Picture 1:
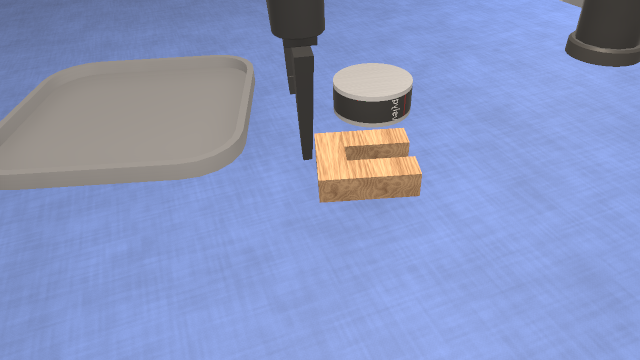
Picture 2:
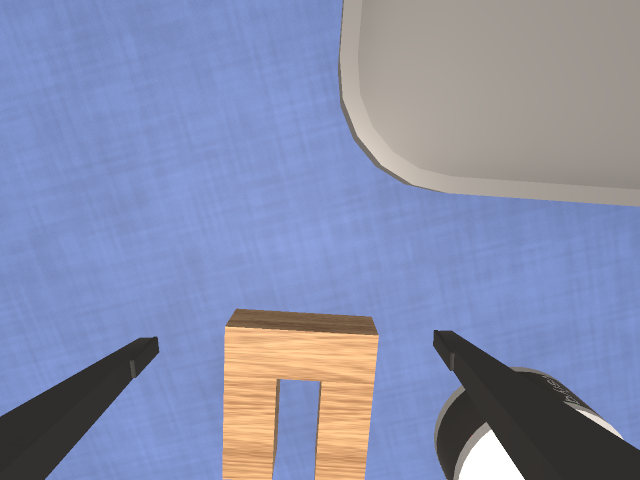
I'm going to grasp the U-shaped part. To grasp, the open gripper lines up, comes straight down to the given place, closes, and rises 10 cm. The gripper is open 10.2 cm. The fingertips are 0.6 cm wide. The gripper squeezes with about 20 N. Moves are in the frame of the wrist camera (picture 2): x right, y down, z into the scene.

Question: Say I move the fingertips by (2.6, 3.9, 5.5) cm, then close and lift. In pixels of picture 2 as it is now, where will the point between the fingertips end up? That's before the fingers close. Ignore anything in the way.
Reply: (351, 385)

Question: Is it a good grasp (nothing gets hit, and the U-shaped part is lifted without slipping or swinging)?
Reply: No.
